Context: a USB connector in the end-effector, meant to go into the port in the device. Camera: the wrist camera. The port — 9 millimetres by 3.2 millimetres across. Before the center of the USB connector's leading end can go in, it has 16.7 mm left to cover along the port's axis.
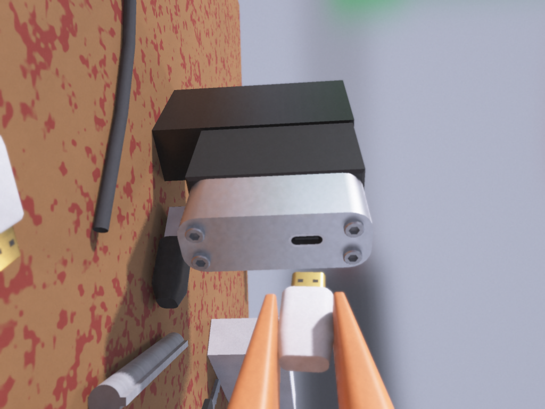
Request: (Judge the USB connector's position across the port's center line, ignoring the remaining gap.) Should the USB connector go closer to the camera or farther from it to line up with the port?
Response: Farther
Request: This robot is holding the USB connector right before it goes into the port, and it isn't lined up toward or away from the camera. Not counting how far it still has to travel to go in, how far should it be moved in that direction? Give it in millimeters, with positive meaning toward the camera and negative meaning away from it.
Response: -2.7 mm
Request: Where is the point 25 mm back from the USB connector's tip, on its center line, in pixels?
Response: [304, 360]
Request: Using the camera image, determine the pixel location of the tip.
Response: [308, 275]
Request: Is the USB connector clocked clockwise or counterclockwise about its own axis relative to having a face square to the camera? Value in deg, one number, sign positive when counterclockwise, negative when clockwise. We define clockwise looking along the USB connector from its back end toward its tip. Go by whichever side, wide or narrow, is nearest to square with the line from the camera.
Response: 4
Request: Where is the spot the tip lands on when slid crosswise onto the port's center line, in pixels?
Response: [309, 282]
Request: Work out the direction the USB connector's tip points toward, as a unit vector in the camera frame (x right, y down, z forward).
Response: [0.10, -0.56, 0.82]
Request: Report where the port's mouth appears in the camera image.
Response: [306, 240]
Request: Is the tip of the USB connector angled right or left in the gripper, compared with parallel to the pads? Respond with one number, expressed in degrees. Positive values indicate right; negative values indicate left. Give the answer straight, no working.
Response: 4
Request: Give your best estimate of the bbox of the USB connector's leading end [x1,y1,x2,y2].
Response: [292, 271, 325, 279]
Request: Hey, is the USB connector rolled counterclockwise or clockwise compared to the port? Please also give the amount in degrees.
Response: 0°
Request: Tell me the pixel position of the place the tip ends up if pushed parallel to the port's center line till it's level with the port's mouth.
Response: [306, 232]
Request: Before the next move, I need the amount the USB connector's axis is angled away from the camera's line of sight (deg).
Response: 43°
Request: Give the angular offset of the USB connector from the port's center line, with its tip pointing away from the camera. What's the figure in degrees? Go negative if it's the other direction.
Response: 2
